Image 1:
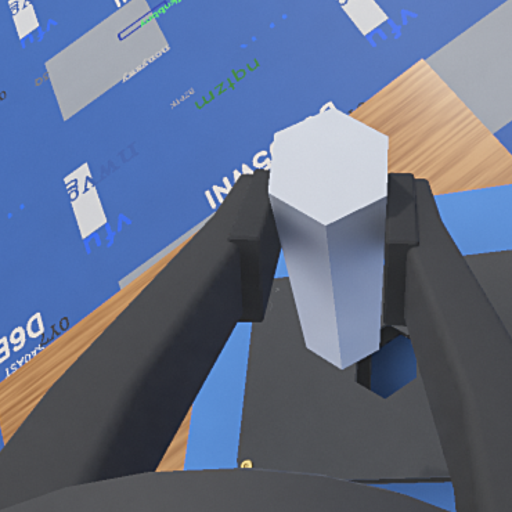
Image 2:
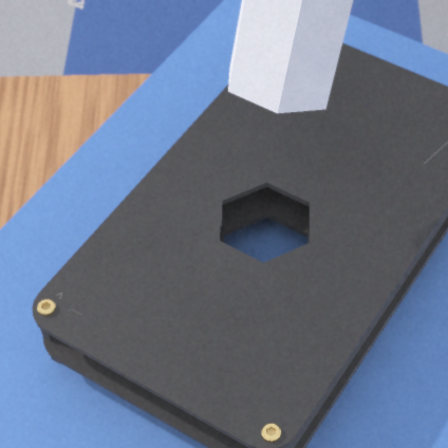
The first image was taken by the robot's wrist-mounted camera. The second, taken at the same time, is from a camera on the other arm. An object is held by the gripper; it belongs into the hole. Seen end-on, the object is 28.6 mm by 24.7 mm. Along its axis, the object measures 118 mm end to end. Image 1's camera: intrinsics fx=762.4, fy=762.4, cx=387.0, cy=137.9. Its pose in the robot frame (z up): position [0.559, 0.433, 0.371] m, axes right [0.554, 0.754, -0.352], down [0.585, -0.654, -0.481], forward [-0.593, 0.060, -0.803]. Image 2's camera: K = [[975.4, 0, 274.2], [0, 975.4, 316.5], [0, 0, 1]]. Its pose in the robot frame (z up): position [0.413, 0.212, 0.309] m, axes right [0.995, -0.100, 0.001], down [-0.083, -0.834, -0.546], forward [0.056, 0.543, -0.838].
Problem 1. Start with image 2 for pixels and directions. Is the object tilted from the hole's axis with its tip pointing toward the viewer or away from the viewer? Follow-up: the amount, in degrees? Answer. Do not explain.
19° toward
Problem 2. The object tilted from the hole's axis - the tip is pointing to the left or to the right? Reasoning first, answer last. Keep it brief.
Tip at [277, 88]
10 mm back along its center line: [285, 51]
If it were straight, that would be at [277, 57]
The difference has a component of 7.9 px to the right
At about 4.05 px/mm, that's 7.9 / 4.05 = 2.0 mm
Its back end leans asin(2.0 / 10) = 12° that way, so its tip points to the left
Answer: Left
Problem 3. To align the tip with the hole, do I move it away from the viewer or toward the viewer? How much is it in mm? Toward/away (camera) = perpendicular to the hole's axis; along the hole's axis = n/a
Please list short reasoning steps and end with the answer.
Image 2: tip at [277, 88], hole at [265, 221]
Image 1: tip at [343, 327], hole at [385, 360]
Let g be the gap along the axis, d the offset away from image 2's camera, and s the offset to the right in image 2
s ≈ 3.4 mm
In image 2 it looks 33.7 mm out along the axis: 0.63 g + 0.78 d - 0.01 s = 33.7
In image 1 it looks -0.9 mm across the axis (down is positive): -0.92 d + 0.39 s = -0.9
Solving: g = 50.6 mm, d = 2.4 mm
Answer: 2.4 mm toward
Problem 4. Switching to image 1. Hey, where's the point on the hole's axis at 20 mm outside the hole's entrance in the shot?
[367, 347]
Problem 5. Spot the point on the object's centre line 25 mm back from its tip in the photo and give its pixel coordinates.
[341, 304]
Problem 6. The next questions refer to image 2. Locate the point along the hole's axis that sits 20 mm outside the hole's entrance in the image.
[264, 176]
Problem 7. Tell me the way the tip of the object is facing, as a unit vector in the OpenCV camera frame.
[-0.19, 0.77, 0.60]
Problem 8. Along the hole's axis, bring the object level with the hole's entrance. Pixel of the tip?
[276, 215]
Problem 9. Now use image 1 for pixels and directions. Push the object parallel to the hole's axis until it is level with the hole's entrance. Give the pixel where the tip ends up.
[394, 363]
